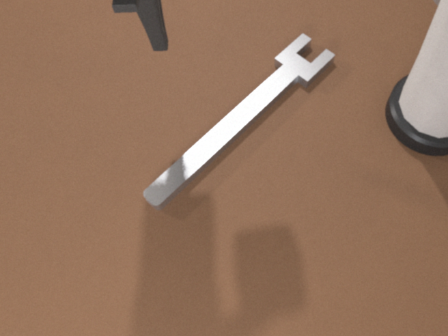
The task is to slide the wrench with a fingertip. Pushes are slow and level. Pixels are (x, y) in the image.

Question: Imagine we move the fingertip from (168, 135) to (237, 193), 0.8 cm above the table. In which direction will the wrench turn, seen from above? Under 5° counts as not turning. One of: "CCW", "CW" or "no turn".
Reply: CCW
